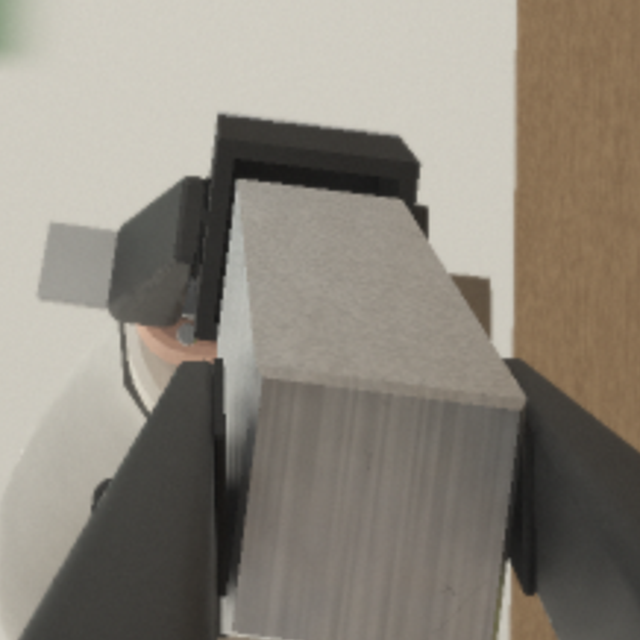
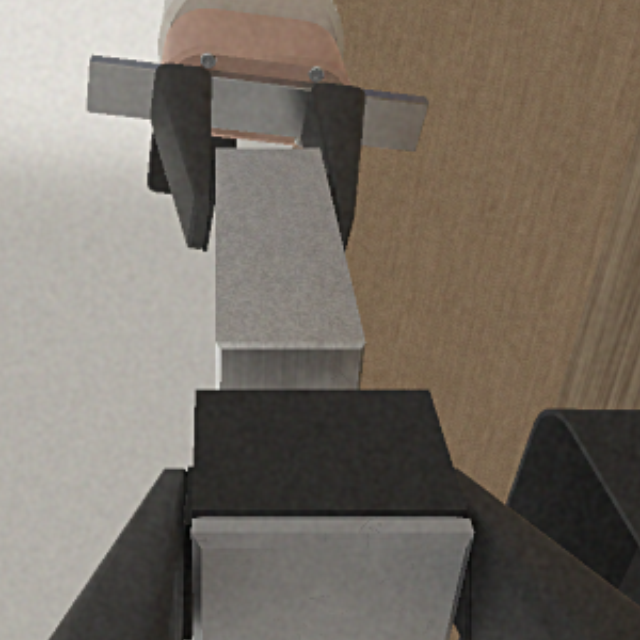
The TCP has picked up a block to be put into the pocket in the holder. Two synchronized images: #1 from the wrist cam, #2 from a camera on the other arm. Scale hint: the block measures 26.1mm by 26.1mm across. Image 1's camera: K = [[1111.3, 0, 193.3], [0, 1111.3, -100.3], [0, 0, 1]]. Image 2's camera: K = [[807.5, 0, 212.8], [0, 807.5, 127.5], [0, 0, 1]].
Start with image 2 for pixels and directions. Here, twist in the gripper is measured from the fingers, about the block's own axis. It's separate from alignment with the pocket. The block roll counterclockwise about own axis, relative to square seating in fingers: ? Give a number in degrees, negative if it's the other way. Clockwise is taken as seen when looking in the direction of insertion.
-7.8

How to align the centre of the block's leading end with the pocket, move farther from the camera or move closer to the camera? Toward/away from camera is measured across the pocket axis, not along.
Closer

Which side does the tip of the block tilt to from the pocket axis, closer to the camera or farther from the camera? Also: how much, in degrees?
0.0 deg

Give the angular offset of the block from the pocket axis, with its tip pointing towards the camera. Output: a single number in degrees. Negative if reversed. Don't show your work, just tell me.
0.0

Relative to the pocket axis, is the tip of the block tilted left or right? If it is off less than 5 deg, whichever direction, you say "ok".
ok
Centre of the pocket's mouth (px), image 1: (307, 251)
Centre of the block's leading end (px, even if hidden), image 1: (308, 269)
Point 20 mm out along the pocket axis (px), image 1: (318, 292)
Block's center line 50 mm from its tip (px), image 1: (348, 418)
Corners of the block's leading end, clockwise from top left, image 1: (241, 183), (395, 202), (376, 355), (222, 336)
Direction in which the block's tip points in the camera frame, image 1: [0.01, -0.01, 1.00]
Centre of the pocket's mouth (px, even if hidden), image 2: (305, 469)
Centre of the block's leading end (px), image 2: (287, 400)
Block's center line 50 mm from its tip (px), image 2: (270, 237)
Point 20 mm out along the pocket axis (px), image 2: (294, 377)
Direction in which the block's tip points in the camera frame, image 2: [0.00, 0.47, -0.88]
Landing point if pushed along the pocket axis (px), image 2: (296, 479)
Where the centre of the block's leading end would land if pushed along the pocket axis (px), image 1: (300, 236)

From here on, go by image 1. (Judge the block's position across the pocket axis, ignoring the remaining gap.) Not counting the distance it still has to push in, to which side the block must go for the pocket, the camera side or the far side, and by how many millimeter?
To the far side, 3 mm.
